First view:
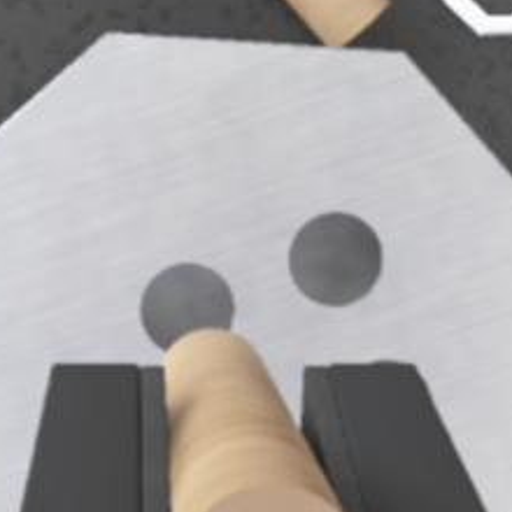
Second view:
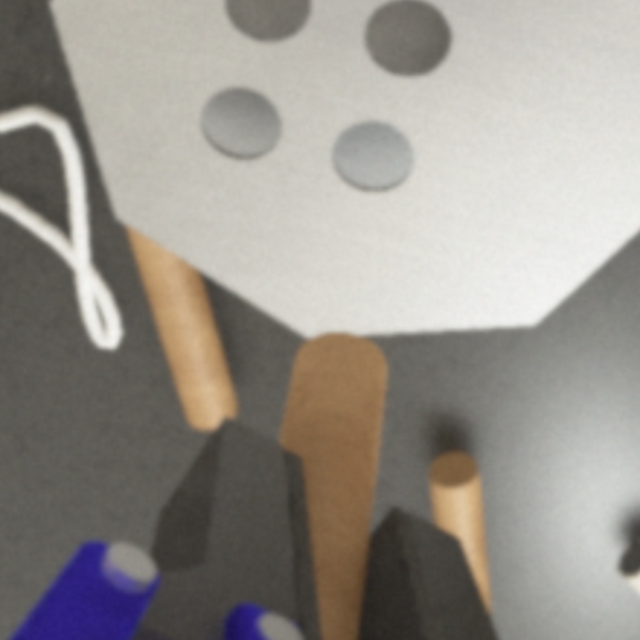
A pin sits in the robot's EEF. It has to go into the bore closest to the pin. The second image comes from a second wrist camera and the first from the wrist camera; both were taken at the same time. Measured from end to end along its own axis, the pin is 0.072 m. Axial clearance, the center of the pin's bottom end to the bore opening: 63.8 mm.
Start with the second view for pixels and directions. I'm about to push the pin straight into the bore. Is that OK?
Yes. It's lined up and straight, so push it straight in.

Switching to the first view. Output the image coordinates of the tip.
(212, 383)

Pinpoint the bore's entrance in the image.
(187, 310)

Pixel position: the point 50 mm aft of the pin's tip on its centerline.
(246, 494)

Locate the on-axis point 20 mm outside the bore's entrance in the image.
(193, 329)

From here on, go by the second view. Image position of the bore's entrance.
(372, 157)

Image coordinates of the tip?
(340, 367)

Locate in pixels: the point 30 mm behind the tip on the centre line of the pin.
(318, 514)

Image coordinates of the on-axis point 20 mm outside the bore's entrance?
(365, 211)

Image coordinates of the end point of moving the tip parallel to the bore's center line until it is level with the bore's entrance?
(370, 156)

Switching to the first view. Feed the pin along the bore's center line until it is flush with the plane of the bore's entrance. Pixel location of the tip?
(190, 309)

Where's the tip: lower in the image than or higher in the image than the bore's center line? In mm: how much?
higher, 0.1 mm

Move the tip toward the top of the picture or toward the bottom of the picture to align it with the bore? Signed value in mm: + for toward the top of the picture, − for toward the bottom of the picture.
-0.1
